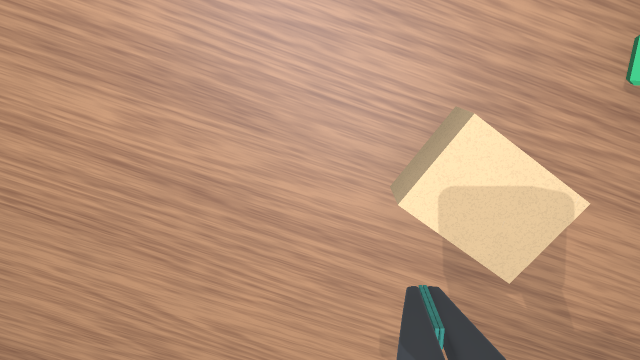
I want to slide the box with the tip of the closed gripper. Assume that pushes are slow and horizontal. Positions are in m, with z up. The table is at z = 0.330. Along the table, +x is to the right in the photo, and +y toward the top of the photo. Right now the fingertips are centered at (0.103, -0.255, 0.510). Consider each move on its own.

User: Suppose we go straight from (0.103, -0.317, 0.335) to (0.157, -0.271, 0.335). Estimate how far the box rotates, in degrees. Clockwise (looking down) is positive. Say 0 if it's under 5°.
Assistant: 22

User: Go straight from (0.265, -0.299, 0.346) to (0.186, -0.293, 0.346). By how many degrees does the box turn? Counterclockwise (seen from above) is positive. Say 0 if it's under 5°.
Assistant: -15

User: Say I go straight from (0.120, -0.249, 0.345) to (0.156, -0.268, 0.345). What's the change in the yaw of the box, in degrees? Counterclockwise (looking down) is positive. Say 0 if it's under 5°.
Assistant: 0

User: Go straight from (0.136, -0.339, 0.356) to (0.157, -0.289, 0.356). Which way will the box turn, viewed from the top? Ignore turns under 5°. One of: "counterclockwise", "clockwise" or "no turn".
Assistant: clockwise

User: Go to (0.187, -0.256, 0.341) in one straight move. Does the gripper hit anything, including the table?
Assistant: Yes.

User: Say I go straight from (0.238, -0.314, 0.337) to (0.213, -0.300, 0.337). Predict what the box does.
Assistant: It slides along with almost no turn.
